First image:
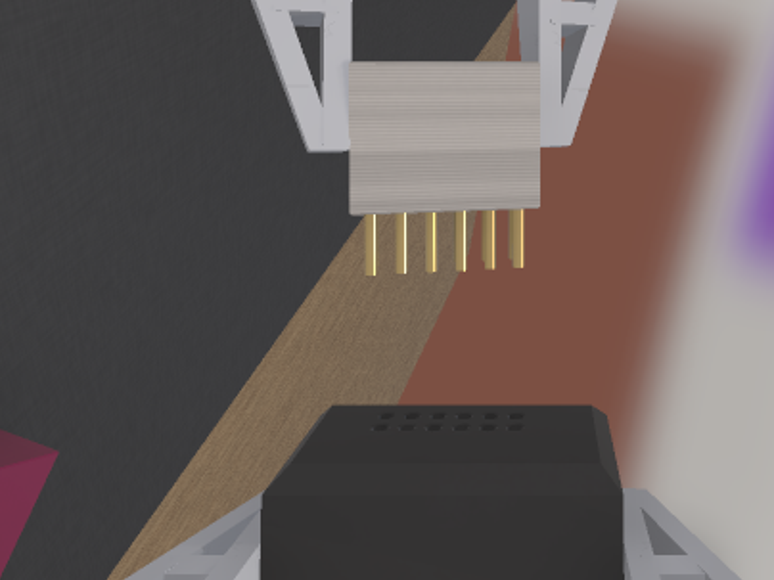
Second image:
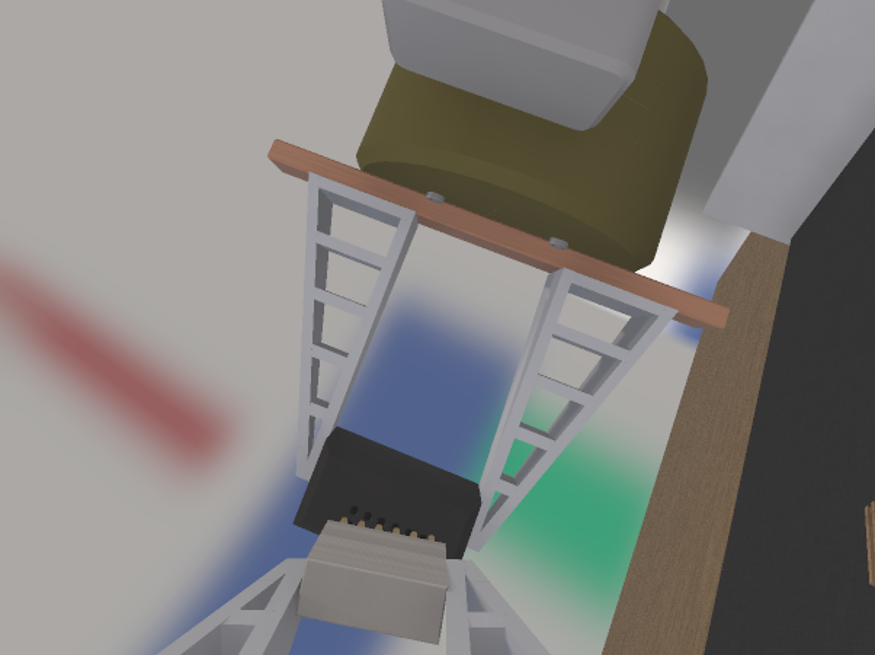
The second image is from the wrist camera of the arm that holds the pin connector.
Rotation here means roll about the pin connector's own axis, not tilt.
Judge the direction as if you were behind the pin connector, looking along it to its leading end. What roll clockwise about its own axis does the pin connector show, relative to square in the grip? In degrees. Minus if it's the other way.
10
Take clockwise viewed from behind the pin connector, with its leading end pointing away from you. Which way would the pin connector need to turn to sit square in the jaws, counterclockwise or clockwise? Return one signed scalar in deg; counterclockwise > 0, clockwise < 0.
10
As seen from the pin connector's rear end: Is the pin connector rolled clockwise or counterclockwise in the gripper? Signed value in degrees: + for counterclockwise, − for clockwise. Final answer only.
-10
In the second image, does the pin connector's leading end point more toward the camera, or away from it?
away
